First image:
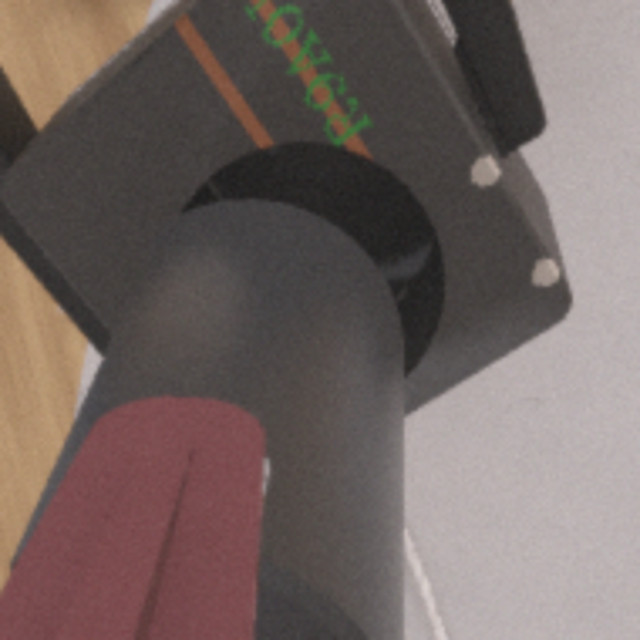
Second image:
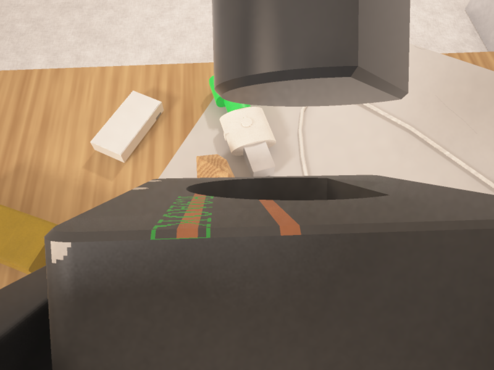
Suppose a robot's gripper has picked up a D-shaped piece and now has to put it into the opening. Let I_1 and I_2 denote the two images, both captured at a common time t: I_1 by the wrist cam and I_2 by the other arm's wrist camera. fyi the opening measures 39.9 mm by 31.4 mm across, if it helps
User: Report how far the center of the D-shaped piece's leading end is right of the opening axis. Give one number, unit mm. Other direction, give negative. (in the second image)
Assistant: +6
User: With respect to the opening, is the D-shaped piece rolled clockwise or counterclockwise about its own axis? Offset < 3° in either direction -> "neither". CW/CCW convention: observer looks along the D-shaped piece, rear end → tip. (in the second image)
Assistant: clockwise
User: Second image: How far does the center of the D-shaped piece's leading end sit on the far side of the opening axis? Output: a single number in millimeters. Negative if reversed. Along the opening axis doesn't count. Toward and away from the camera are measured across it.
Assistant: -1
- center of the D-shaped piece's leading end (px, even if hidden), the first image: [252, 352]
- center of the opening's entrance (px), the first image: [302, 292]
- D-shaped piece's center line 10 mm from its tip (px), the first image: [244, 385]
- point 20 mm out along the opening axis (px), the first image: [292, 352]
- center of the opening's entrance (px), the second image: [292, 185]
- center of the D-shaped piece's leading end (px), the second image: [324, 95]
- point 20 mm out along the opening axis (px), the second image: [292, 78]
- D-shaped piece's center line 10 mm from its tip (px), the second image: [324, 39]
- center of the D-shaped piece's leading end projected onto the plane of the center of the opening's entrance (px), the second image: [323, 186]
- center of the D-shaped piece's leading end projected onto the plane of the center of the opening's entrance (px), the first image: [263, 302]
